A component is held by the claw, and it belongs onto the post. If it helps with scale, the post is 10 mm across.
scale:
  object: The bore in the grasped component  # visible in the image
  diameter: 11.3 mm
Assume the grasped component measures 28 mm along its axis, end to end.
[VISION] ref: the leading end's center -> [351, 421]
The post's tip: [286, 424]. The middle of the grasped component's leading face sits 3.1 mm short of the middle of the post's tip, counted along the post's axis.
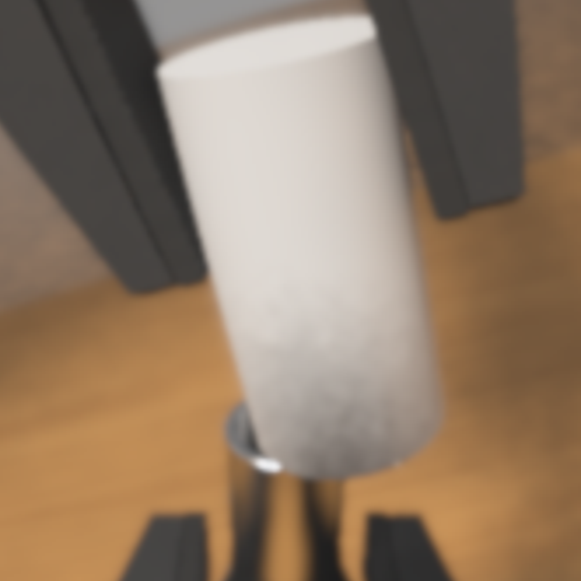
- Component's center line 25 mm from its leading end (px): [282, 93]
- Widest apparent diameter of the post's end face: 125 px
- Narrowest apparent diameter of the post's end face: 79 px
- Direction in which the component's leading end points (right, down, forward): [0.19, 0.84, 0.50]
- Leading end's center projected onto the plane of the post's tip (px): [349, 452]
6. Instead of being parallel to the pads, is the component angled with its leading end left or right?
Left
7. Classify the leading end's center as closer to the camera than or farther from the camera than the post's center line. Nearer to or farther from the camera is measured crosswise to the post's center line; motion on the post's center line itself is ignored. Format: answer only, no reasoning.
Closer
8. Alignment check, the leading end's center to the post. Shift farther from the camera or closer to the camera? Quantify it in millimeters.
Farther, 3.1 mm
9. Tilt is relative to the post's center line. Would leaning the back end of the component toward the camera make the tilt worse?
No
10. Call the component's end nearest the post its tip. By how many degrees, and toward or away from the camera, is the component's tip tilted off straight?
4 degrees, toward the camera.
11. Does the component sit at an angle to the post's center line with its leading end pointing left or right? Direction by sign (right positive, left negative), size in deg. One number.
12
